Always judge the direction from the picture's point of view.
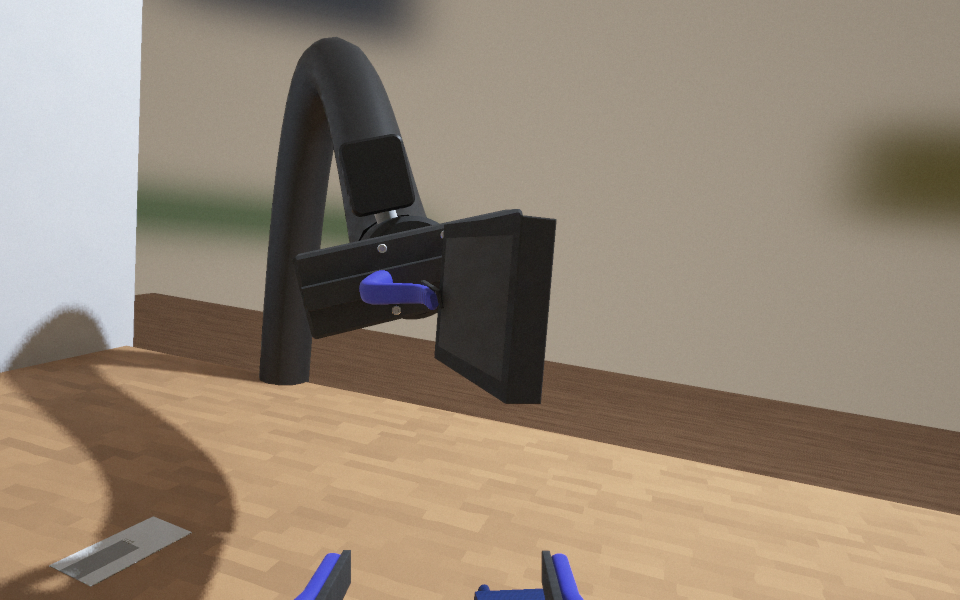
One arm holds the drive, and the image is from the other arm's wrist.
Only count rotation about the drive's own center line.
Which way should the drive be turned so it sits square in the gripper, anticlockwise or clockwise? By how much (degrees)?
Anticlockwise, 17 deg
